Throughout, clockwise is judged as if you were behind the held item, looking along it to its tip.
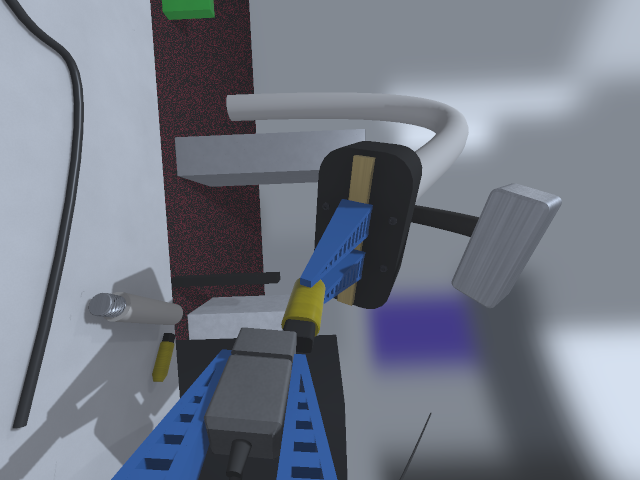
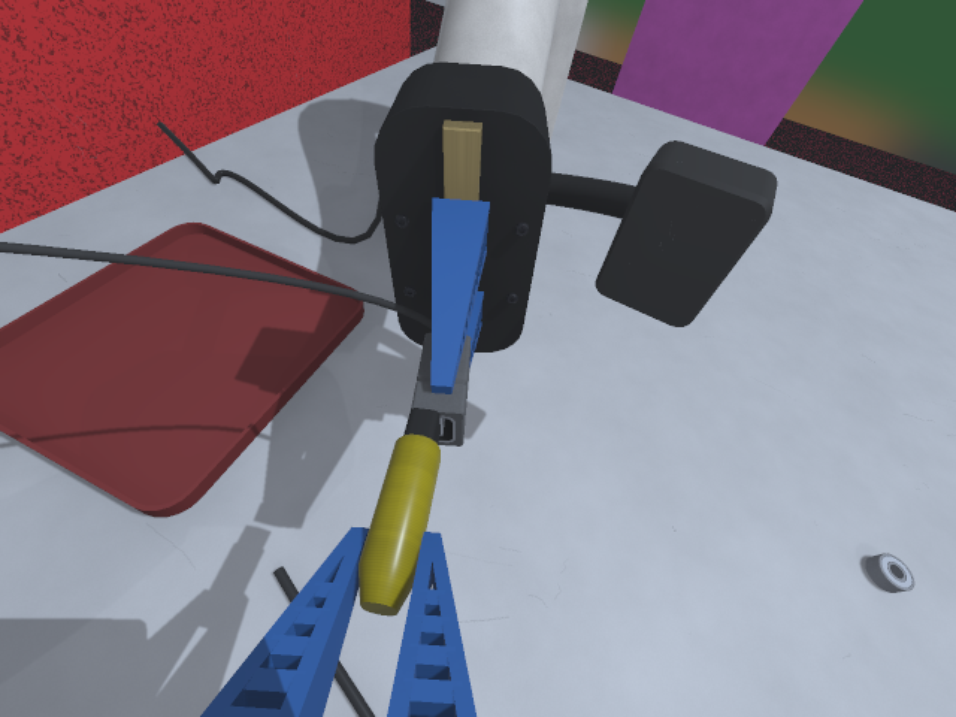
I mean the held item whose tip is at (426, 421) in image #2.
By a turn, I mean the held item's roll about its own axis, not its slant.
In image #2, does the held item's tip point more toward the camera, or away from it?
away
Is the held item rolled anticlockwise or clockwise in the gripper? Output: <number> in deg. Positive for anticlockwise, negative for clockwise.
0
